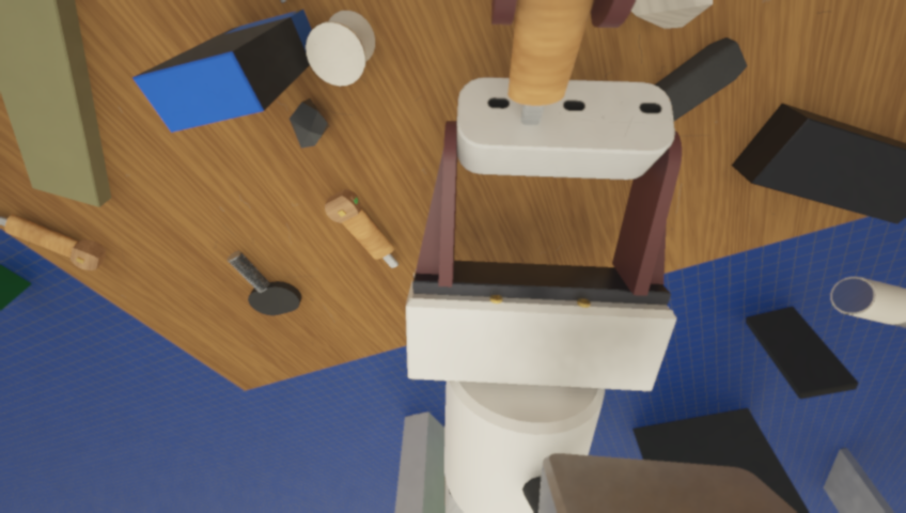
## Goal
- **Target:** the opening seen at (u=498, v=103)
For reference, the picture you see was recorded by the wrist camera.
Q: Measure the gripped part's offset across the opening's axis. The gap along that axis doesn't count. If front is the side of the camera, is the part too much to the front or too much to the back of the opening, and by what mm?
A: Too much to the front, 4.6 mm.
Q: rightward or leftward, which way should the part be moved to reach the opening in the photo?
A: leftward
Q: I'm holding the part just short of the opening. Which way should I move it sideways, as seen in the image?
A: Left.
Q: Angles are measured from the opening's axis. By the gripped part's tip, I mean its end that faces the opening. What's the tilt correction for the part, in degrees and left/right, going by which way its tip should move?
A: 3° left
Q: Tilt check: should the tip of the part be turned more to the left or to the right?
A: left
